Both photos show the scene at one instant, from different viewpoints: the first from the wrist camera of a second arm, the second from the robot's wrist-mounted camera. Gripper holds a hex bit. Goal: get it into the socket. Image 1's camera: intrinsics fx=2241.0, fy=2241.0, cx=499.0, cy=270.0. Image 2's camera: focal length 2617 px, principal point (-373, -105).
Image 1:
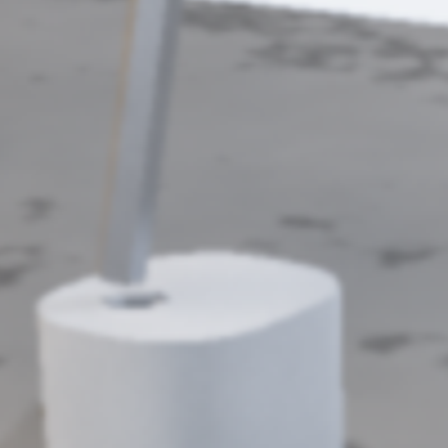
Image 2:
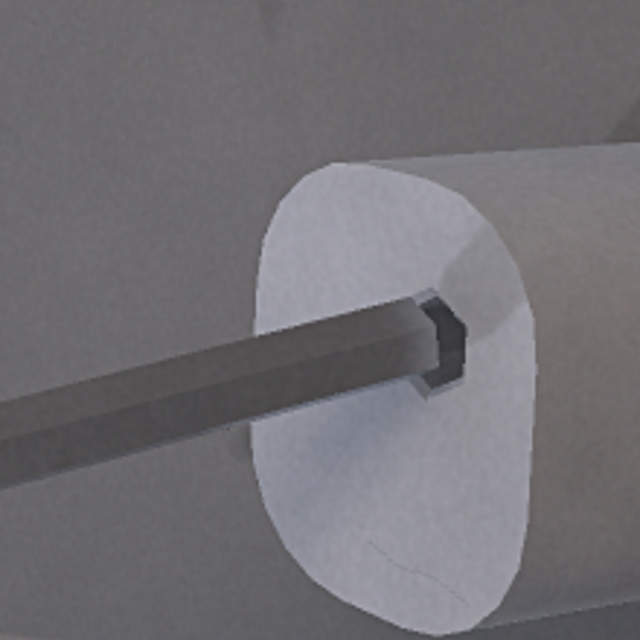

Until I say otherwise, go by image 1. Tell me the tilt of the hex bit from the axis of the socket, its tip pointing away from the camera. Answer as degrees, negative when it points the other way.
-3
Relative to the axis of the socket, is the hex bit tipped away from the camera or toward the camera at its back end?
Away
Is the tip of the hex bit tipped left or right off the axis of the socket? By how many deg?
Left, 10°
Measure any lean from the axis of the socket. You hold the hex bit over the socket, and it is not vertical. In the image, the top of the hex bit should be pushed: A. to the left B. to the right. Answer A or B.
A
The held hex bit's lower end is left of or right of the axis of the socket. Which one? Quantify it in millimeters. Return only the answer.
Left, 2 mm
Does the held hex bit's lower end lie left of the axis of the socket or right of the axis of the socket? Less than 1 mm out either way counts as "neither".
Left
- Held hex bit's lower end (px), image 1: (119, 280)
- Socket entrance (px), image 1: (134, 299)
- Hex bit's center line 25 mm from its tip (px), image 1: (149, 51)
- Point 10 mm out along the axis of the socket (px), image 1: (130, 209)
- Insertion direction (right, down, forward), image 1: [0.00, 0.96, 0.28]
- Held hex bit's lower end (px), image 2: (417, 335)
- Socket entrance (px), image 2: (428, 343)
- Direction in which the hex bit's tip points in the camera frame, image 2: [0.92, -0.16, 0.35]
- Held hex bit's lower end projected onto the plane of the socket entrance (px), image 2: (441, 333)
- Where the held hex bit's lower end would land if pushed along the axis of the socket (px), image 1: (120, 300)
